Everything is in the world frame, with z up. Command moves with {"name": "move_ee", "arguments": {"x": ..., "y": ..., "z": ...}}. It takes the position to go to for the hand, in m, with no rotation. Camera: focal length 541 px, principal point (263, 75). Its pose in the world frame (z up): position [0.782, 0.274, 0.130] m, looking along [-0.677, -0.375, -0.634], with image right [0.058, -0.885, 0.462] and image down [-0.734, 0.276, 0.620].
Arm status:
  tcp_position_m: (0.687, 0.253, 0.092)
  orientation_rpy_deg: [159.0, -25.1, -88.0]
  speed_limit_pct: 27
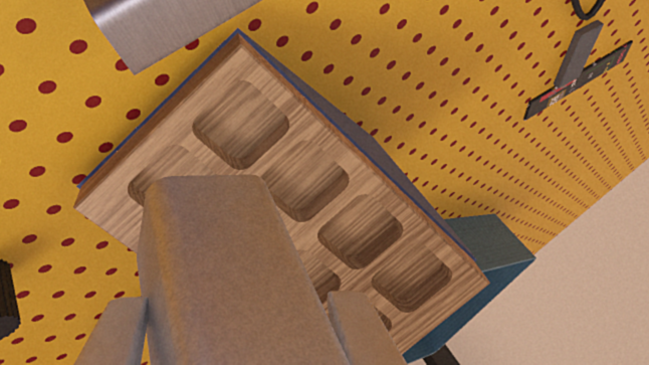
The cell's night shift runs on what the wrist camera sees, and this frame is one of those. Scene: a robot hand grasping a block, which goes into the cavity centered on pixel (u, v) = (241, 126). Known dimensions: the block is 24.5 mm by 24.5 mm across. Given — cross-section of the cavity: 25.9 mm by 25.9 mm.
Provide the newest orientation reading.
[159.0, -25.1, -88.0]
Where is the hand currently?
(0.687, 0.253, 0.092)
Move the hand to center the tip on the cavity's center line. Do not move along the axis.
{"name": "move_ee", "arguments": {"x": 0.678, "y": 0.242, "z": 0.101}}
